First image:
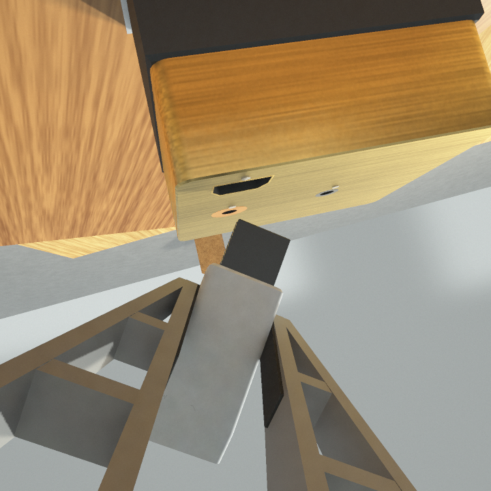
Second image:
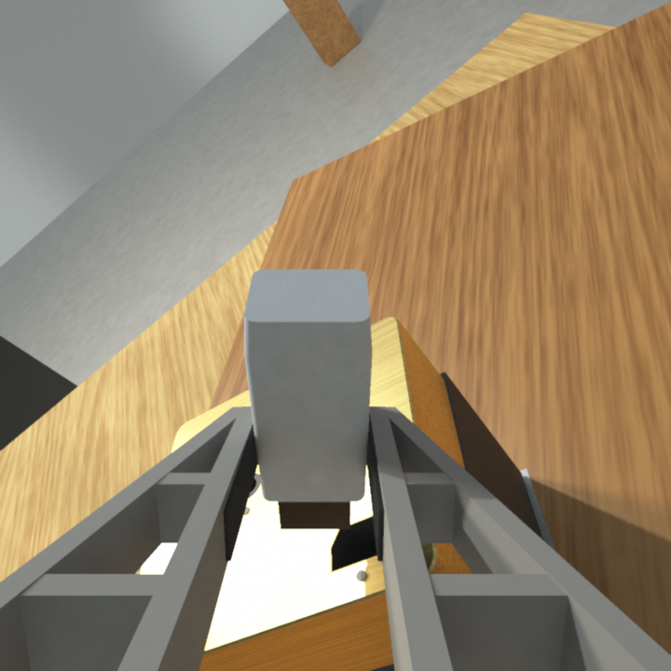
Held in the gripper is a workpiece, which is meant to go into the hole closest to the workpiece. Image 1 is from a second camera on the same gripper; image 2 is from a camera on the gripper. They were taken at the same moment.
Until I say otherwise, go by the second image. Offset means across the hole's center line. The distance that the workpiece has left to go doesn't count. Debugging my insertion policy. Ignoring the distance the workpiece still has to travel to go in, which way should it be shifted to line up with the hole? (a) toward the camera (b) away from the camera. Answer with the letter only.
a
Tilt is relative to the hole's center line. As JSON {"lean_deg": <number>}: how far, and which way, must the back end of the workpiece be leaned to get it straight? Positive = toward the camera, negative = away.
{"lean_deg": -23.0}
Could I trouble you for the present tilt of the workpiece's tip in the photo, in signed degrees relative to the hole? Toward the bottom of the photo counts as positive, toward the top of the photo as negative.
+25.6°
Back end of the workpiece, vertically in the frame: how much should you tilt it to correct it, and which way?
25.6°, down
